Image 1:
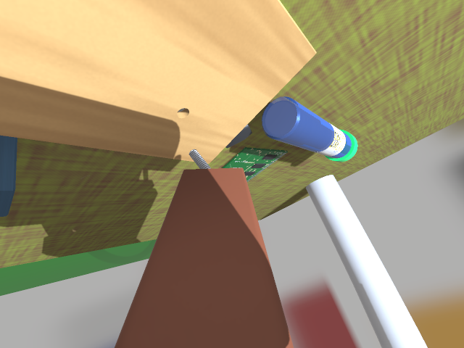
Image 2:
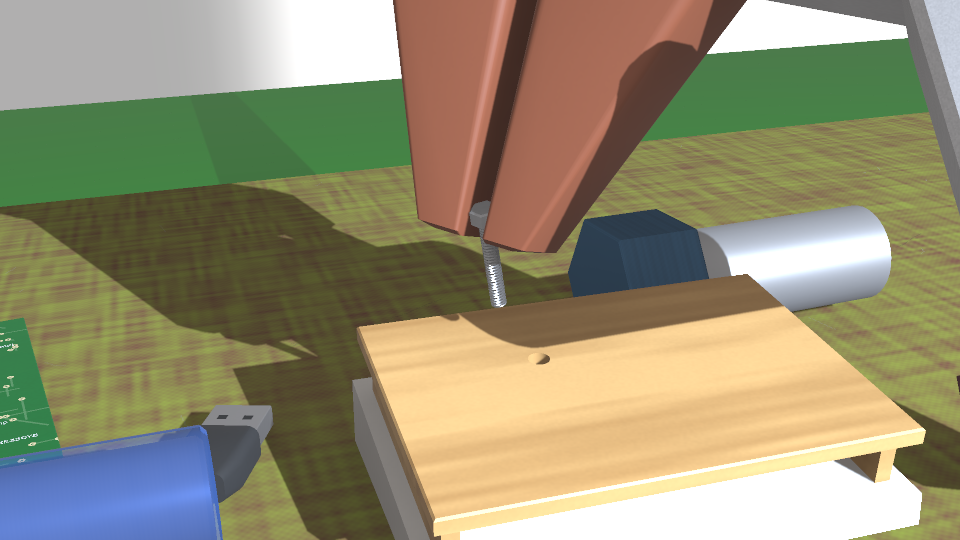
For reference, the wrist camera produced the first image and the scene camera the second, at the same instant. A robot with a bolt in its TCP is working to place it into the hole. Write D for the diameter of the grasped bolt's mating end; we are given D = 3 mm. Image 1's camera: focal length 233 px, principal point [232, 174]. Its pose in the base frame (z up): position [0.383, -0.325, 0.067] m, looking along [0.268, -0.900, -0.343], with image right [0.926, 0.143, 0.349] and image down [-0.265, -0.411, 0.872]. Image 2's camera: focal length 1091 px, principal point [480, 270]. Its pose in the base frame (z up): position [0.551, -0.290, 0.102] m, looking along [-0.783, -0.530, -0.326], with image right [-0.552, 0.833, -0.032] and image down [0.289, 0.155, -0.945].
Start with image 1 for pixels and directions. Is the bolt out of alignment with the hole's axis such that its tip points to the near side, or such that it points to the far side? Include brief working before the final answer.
Tip at [192, 152]
10 mm back along its center line: [210, 174]
If it were straight, that would be at [204, 176]
The difference has a component of 1.2 px to the far side
At about 1.45 px/mm, that's 1.2 / 1.45 = 0.8 mm
Its rear end leans asin(0.8 / 10) = 5° that way, so its tip points to the near side
So: Near side
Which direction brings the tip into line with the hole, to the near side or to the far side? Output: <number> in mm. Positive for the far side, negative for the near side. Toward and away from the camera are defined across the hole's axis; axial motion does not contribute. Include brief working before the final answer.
Image 1: tip at [192, 152], hole at [183, 113]
Image 2: tip at [498, 303], hole at [539, 358]
Let g be the gap along the axis, d the offset away from image 1's camera, and s the offset to the right in image 1
s ≈ -2.9 mm
In image 1 it looks 12.1 mm out along the axis: 0.74 g + 0.67 d + 0.02 s = 12.1
In image 2 it looks -7.7 mm across the axis (right is positive): -0.96 d - 0.27 s = -7.7
Solving: g = 8.4 mm, d = 8.8 mm
So: -8.8
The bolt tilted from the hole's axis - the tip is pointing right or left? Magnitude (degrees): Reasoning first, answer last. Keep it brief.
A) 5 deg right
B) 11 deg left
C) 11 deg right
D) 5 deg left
Tip at [192, 152]
10 mm back along its center line: [210, 174]
If it were straight, that would be at [204, 176]
The difference has a component of 6.0 px right
At about 3.22 px/mm, that's 6.0 / 3.22 = 1.9 mm
Its rear end leans asin(1.9 / 10) = 11° that way, so its tip points left
So: B
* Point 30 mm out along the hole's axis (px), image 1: [224, 194]
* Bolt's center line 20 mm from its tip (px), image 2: [484, 212]
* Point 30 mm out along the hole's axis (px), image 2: [544, 207]
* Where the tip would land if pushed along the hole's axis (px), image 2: [498, 342]
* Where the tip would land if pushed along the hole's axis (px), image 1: [183, 133]
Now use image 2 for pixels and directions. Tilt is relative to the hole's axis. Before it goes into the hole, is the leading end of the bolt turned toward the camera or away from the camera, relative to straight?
away
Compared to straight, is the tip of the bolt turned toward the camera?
No
